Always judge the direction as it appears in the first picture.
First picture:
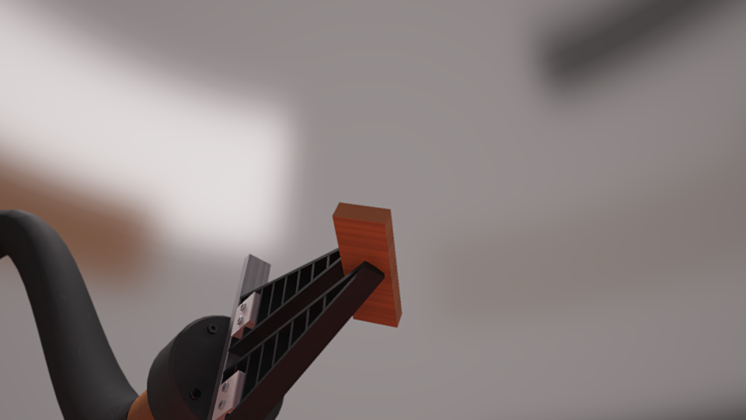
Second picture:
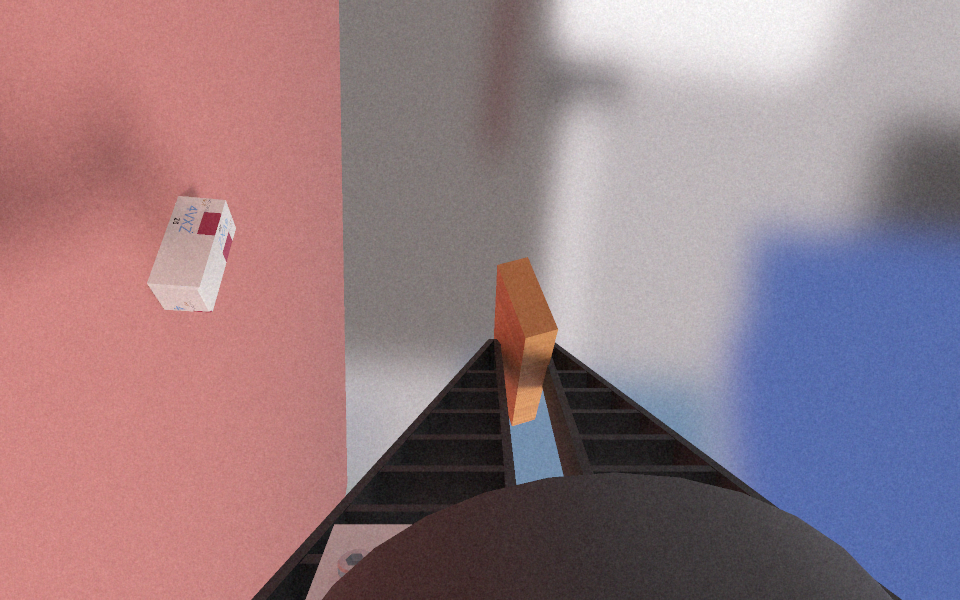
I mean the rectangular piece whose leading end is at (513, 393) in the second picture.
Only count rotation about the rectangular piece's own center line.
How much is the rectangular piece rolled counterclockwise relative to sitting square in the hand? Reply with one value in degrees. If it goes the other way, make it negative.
-17
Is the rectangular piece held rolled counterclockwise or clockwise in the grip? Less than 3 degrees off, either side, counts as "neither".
Clockwise
